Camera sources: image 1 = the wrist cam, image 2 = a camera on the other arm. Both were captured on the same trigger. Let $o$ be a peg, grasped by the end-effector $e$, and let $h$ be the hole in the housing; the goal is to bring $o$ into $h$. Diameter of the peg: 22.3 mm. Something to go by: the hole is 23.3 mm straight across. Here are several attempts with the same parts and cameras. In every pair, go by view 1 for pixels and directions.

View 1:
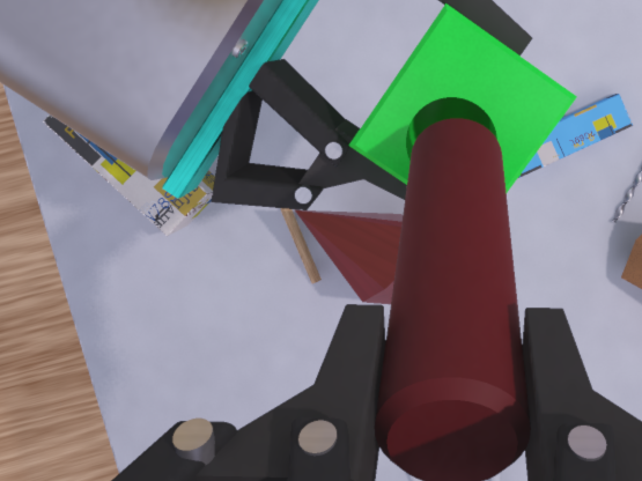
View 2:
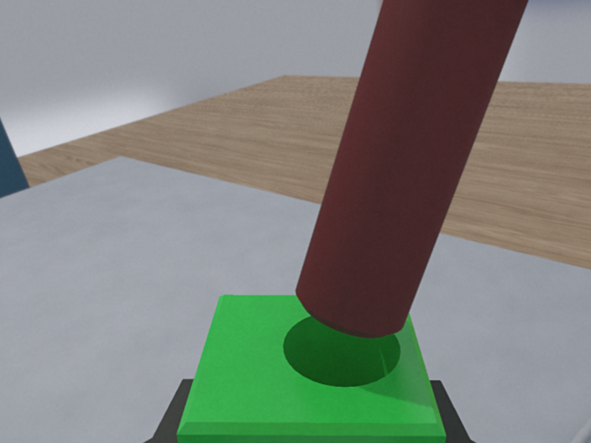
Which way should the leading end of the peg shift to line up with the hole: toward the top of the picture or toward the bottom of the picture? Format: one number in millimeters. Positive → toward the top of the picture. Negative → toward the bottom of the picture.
+2
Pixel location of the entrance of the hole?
(451, 142)

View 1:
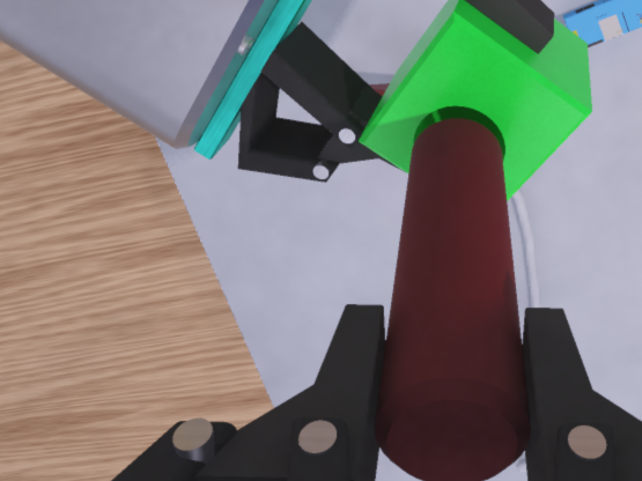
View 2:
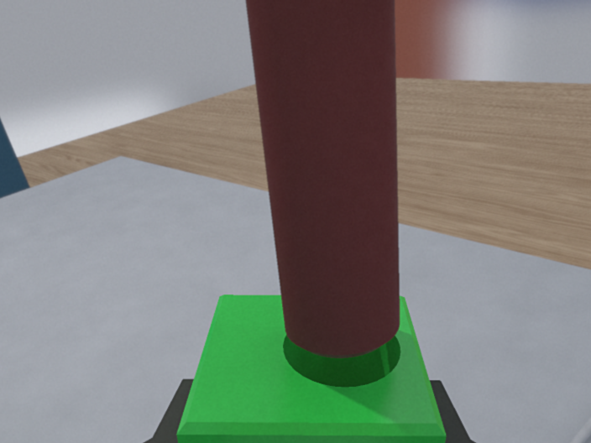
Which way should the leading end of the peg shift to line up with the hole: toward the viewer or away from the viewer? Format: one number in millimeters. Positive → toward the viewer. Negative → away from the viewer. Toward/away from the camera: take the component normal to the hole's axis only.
0
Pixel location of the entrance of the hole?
(459, 147)

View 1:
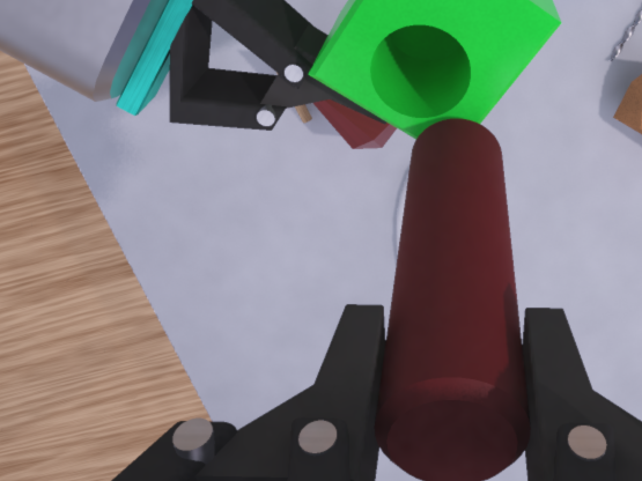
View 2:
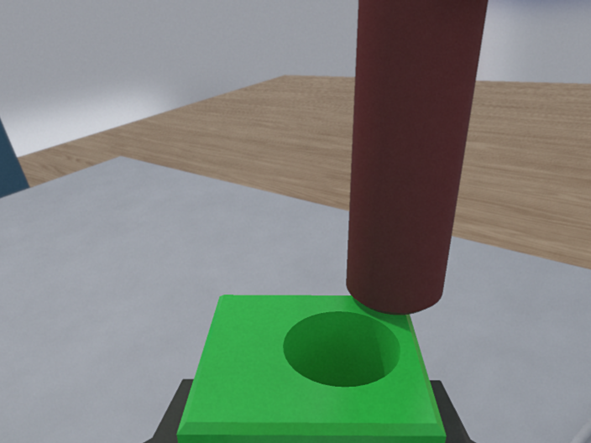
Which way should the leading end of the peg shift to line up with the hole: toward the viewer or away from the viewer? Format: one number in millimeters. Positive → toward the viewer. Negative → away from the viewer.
+21
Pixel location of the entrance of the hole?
(420, 73)
